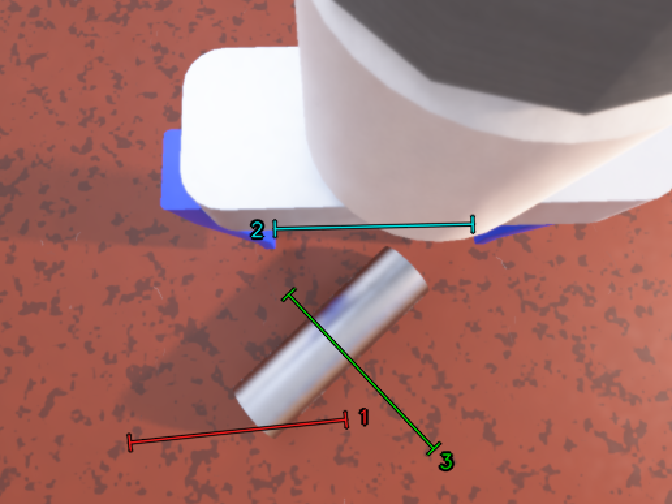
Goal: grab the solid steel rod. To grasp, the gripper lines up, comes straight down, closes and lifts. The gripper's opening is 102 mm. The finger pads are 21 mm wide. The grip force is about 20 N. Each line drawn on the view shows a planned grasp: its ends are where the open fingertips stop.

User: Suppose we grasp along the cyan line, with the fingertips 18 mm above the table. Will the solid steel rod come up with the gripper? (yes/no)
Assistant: no
